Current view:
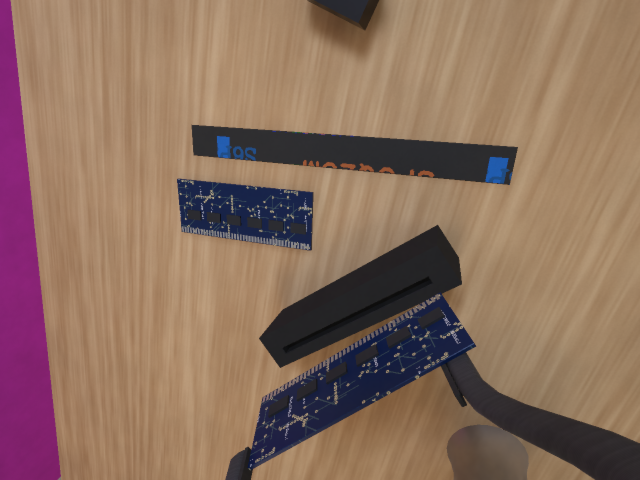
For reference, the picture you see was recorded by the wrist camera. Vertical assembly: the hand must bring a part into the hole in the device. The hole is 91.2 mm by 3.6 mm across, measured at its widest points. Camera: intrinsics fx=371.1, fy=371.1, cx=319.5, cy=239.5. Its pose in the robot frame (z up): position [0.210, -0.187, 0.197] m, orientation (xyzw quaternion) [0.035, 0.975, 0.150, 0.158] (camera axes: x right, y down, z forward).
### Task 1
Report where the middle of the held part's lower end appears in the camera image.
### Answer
[347, 348]

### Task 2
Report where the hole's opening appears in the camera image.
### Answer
[349, 319]

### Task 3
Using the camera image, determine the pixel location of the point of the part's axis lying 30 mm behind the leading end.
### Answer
[353, 400]

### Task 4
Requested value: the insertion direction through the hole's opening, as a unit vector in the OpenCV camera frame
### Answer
[0.30, -0.30, 0.91]

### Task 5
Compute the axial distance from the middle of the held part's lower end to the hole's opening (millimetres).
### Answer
32.4 mm

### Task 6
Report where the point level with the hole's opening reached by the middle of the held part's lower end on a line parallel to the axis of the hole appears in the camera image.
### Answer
[362, 311]

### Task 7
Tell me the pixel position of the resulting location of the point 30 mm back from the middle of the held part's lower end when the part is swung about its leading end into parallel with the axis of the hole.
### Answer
[327, 397]

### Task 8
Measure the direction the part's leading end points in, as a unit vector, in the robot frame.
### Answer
[0.29, -0.03, -0.96]

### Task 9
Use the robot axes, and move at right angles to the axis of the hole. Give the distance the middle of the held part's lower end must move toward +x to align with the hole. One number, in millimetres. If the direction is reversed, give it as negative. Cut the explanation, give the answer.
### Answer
7.0

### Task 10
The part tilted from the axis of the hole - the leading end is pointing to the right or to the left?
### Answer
Left

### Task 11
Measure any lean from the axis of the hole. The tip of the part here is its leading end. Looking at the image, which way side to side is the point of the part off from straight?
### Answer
Left

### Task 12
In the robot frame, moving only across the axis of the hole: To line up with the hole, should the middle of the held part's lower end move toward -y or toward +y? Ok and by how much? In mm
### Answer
+y, 4.7 mm

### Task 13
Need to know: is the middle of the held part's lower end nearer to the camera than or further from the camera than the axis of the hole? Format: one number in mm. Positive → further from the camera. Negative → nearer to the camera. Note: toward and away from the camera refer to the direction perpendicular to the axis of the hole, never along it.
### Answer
-7.2

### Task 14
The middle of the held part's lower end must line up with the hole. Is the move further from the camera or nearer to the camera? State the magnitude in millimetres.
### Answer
Further, 7.2 mm

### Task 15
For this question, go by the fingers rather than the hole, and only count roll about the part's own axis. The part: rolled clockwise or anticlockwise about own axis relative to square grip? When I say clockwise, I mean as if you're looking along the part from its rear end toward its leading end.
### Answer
Anticlockwise

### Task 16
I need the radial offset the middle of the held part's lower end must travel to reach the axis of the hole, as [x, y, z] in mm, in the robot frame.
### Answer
[7.0, 4.7, 0.0]

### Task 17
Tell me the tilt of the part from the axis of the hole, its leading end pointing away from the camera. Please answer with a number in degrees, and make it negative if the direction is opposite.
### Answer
6

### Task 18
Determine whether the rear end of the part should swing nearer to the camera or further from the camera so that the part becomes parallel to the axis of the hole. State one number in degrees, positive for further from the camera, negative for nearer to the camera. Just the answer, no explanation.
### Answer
6

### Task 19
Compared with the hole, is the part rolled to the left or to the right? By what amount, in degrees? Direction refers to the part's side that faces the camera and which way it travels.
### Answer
Right, 1°
